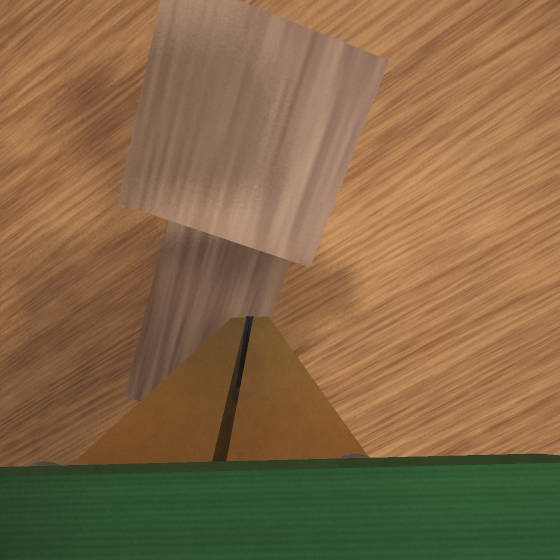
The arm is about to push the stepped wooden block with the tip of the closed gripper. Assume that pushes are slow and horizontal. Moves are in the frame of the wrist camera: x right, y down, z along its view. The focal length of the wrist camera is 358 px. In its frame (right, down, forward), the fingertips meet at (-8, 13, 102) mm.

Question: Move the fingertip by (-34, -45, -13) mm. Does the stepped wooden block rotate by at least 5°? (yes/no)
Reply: yes

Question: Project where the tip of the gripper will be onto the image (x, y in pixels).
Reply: (110, 152)

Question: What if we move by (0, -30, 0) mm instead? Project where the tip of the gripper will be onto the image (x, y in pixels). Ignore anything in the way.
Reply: (251, 218)

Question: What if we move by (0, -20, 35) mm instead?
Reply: (258, 261)

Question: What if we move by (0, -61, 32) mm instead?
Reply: (257, 152)

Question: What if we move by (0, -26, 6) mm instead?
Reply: (252, 237)

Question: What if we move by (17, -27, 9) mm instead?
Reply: (309, 234)
